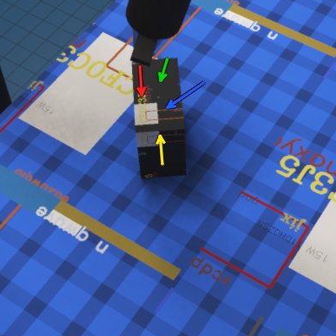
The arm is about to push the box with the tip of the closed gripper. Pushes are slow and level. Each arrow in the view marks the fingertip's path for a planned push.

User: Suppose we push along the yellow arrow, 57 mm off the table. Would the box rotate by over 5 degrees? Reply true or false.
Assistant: false
